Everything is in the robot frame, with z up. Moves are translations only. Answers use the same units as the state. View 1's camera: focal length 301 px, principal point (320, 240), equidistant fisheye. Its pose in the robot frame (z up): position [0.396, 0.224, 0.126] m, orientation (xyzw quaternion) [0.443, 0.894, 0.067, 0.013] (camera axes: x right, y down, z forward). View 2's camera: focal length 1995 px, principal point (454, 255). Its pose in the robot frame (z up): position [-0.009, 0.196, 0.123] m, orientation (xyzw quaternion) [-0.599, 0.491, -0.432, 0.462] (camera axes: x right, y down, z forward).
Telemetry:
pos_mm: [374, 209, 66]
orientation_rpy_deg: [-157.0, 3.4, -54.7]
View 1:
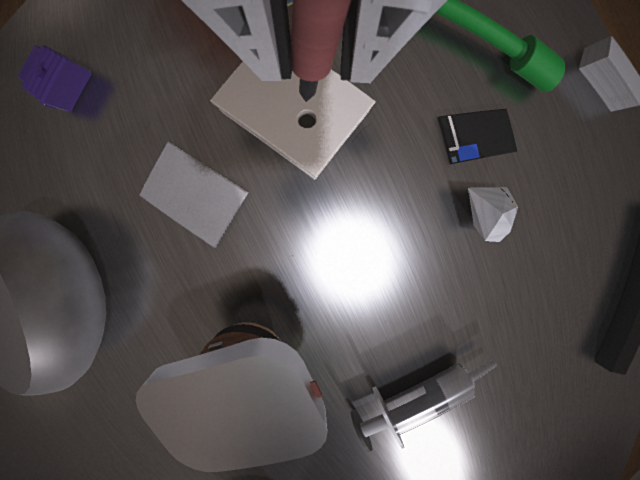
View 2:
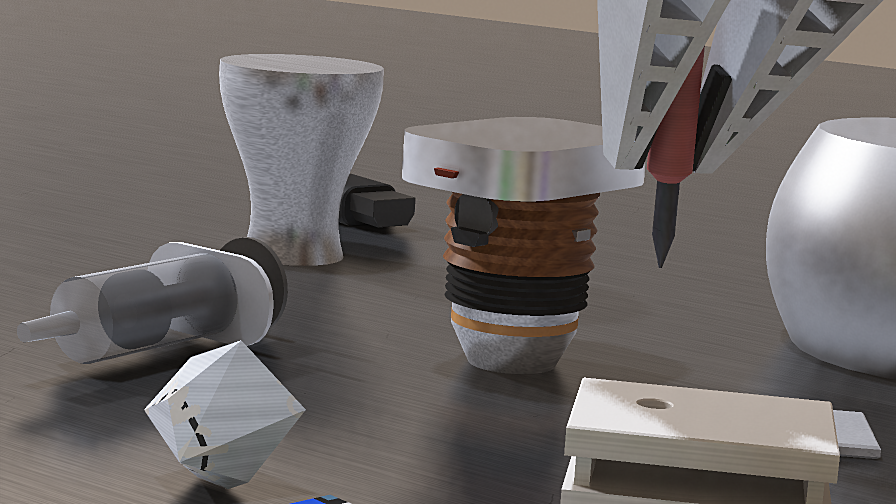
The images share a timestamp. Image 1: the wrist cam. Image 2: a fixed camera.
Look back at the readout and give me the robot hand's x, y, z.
[374, 209, 66]
